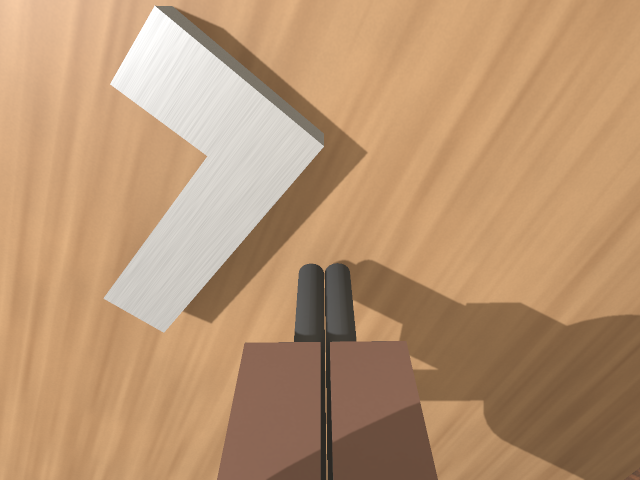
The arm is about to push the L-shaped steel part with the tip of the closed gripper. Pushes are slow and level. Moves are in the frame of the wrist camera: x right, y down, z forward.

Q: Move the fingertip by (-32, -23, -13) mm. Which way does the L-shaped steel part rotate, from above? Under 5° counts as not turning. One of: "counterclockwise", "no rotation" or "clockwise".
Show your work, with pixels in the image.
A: The push goes from (324, 277) to (219, 204).
In the image, it goes mostly left.
The center of mass is at (204, 189).
The push's line passes through the center of mass.
Pushing left, through the center of mass, slides it with almost no turn.
Answer: no rotation
